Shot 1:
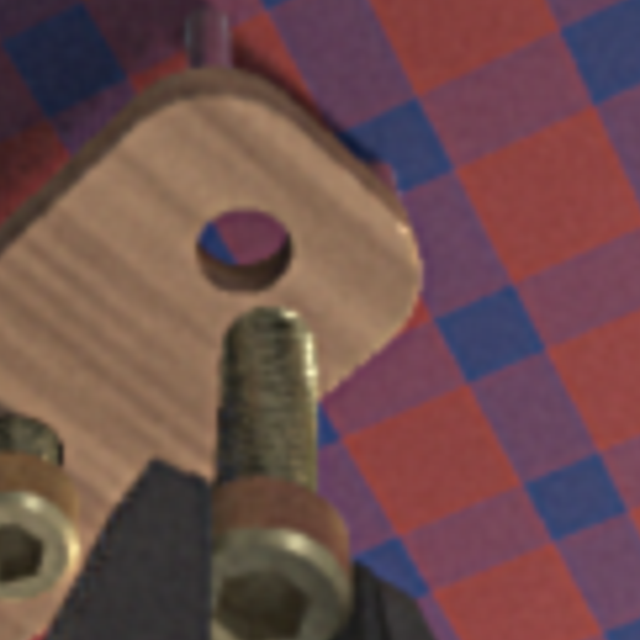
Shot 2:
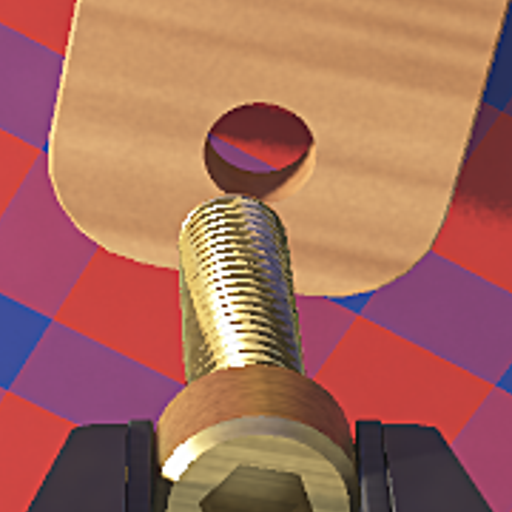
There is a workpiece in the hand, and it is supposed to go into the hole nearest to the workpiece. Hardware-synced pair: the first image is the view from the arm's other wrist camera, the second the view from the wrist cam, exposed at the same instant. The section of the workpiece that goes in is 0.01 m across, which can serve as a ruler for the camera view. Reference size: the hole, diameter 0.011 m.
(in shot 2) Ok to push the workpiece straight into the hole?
No. Tilt the workpiece's tail end 4° to the left, pivoting on its tip. Shift the workpiece 2.3 mm to the right. Then push it straight in.
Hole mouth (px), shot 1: (244, 252)
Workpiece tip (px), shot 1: (269, 344)
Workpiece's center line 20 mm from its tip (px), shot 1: (265, 451)
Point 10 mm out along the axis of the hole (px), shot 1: (247, 297)
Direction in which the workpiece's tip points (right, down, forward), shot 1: [0.04, -0.51, 0.86]
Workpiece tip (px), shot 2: (232, 239)
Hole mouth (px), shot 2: (259, 153)
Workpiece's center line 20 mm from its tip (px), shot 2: (242, 350)
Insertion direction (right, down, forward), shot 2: [0.04, -0.47, 0.88]
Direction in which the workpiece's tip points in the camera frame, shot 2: [-0.02, -0.45, 0.89]
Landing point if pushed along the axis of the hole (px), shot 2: (236, 153)
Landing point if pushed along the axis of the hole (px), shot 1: (261, 261)
